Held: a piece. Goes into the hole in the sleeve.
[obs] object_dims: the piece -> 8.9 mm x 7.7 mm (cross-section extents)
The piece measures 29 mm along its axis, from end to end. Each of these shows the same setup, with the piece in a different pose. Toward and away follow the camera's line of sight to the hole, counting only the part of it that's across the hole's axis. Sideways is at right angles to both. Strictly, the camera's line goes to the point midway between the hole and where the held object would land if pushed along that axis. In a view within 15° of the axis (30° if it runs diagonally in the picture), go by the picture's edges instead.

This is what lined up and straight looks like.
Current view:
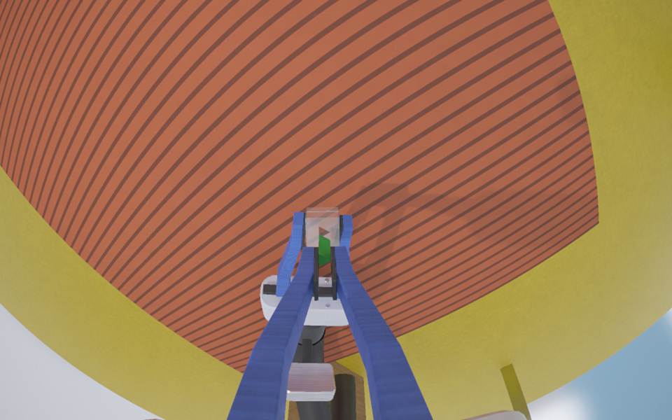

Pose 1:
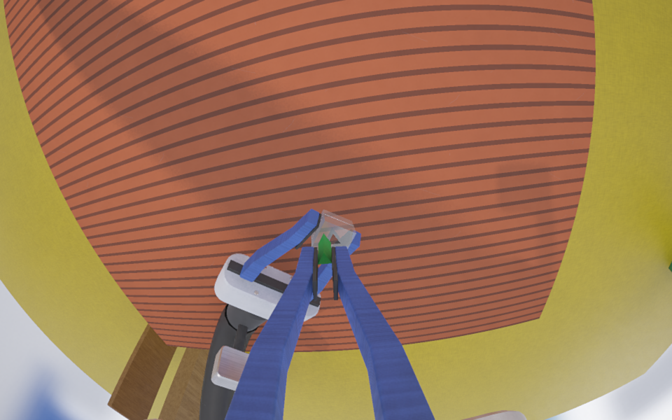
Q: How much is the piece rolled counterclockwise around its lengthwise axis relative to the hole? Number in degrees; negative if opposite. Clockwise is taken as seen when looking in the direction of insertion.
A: 0
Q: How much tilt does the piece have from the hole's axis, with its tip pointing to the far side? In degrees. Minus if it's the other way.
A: 1
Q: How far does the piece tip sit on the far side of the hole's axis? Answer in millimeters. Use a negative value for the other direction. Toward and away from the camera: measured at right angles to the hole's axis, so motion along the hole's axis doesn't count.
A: -4
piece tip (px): [324, 239]

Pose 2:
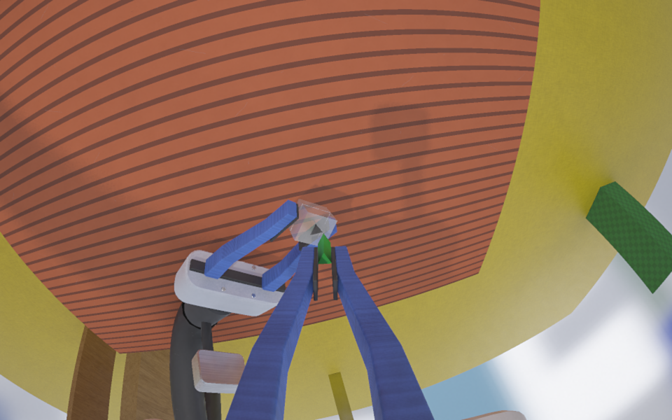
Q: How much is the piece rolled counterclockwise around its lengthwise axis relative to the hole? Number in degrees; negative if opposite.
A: -1
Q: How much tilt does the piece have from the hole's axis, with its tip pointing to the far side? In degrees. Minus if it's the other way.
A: 16
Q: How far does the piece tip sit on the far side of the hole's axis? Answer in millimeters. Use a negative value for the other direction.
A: 4
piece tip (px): [324, 239]

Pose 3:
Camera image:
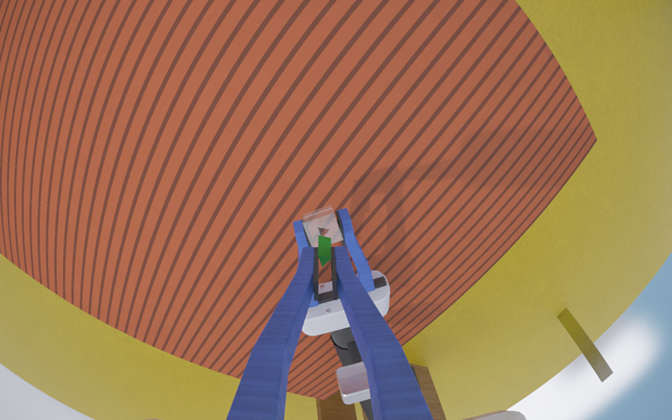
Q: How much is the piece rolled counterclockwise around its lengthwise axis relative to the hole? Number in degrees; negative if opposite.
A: -2
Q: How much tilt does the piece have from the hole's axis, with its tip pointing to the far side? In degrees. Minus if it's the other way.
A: -3
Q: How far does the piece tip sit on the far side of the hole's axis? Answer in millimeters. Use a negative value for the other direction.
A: -2
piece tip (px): [323, 239]

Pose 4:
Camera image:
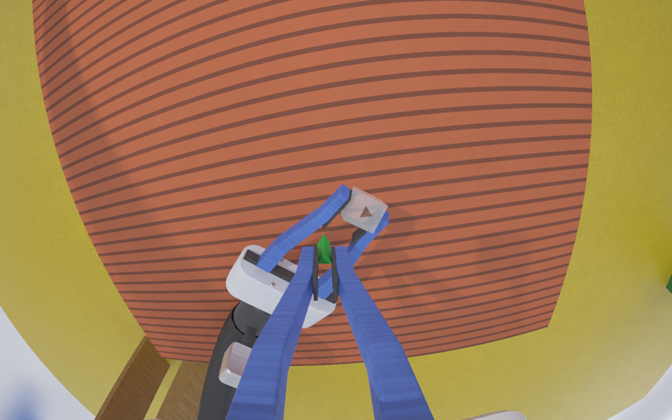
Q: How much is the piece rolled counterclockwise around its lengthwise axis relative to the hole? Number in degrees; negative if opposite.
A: -3
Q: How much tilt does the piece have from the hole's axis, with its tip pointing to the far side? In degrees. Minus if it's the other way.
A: -4
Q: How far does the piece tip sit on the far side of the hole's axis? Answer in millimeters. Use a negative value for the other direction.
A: 3
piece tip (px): [323, 240]
